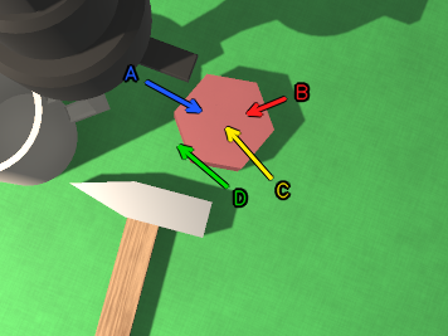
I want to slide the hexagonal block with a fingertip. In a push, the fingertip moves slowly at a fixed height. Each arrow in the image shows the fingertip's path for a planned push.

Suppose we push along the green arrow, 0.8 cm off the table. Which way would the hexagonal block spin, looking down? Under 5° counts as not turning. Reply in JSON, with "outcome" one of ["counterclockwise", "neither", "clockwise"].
{"outcome": "clockwise"}
